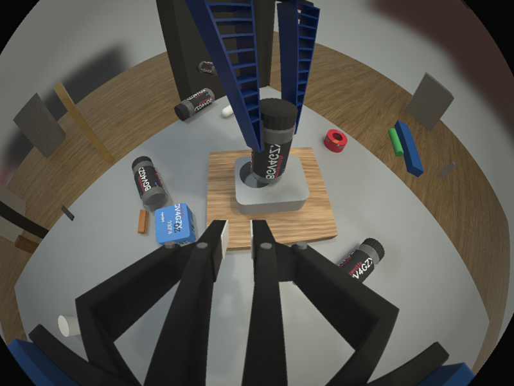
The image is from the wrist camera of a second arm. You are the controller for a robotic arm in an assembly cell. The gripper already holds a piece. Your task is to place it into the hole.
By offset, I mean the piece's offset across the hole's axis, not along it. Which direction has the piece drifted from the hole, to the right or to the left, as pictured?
It has drifted to the right.

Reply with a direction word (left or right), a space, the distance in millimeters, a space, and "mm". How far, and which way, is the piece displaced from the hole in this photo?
right 11.6 mm

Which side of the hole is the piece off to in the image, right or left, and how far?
Right, 11.6 mm

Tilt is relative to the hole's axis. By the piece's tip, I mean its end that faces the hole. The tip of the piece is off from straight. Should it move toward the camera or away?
away

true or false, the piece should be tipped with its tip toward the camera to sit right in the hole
false
